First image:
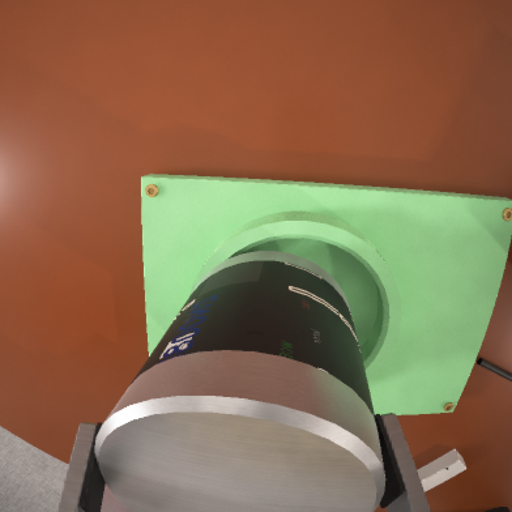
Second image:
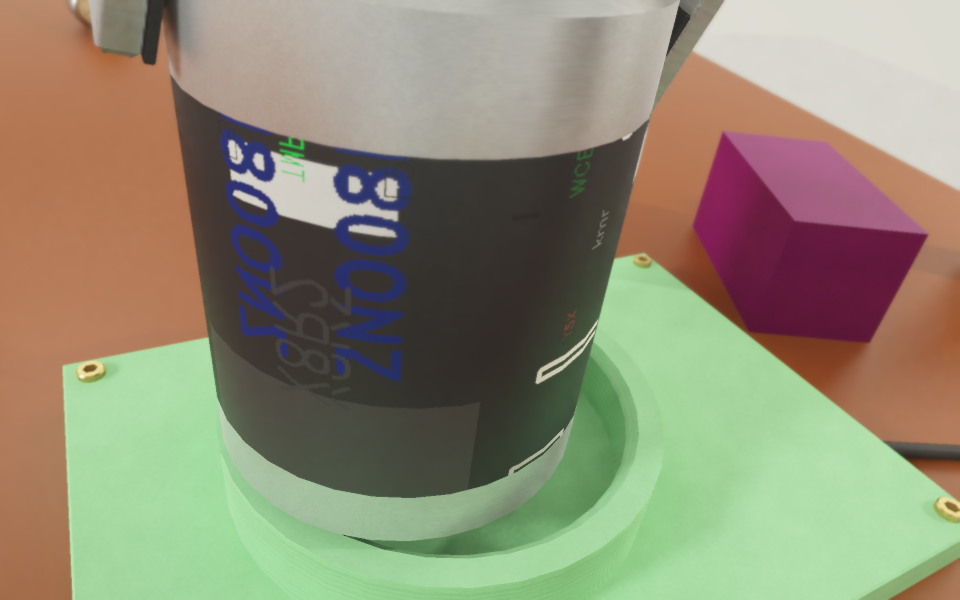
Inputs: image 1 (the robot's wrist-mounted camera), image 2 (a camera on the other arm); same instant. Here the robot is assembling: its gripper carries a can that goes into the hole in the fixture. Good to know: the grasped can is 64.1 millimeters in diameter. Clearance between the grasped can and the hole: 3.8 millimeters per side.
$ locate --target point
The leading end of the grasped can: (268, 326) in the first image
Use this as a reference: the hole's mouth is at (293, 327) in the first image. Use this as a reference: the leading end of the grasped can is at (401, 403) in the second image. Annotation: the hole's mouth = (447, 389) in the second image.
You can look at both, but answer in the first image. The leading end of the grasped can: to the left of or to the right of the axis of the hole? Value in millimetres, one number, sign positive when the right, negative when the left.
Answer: -9.9
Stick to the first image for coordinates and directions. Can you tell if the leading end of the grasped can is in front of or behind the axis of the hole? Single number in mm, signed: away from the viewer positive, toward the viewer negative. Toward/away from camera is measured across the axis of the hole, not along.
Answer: 0.3
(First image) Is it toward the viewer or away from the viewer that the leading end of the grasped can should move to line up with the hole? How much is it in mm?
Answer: 0.3 mm toward
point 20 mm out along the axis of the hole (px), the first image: (292, 357)
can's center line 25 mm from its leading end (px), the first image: (261, 364)
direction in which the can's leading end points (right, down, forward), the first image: [0.23, -0.19, 0.95]
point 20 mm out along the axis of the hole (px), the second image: (456, 307)
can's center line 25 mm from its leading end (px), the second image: (407, 294)
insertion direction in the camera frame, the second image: [-0.11, 0.82, 0.56]
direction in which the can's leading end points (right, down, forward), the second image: [-0.11, 0.82, 0.56]
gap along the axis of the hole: 0.1 mm
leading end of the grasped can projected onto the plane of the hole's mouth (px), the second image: (401, 403)
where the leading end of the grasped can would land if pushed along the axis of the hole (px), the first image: (268, 326)
